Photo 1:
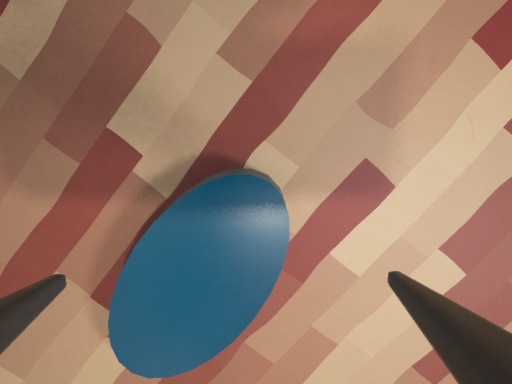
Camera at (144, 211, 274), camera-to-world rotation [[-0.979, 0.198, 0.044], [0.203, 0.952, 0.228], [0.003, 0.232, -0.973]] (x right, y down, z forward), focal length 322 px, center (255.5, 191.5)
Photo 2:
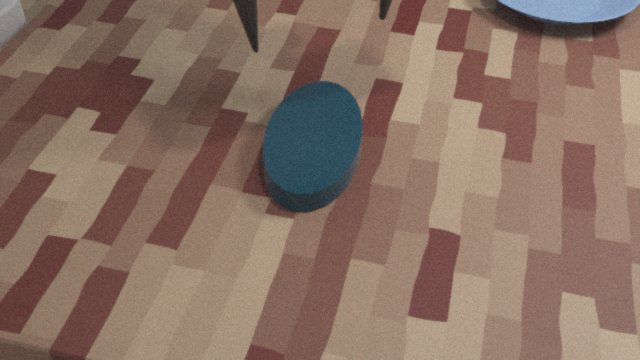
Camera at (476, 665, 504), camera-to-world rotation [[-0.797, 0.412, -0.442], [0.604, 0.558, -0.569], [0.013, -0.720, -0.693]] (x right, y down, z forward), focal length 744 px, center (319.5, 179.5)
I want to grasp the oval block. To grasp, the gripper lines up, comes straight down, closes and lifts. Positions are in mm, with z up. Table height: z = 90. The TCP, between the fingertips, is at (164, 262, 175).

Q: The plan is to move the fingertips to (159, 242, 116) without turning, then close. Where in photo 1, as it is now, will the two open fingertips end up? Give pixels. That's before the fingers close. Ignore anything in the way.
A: (130, 185) and (347, 183)

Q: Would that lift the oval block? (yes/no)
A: no
